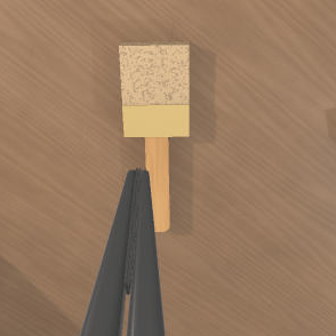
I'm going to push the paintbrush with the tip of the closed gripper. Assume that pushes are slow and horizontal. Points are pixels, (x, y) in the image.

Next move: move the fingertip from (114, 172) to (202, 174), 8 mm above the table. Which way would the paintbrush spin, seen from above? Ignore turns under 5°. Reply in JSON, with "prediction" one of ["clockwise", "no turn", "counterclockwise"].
{"prediction": "counterclockwise"}
